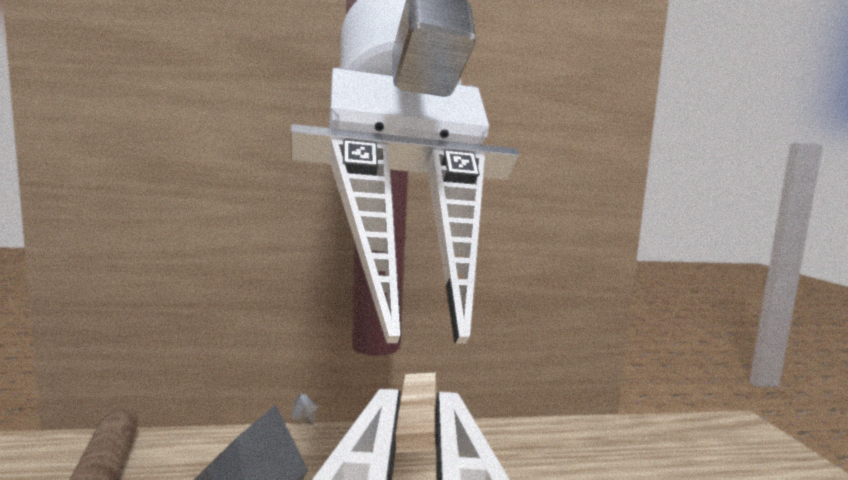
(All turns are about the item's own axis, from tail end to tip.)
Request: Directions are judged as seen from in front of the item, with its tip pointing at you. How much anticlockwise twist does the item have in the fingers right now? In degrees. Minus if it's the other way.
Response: -7
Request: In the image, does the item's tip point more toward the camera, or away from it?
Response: Away
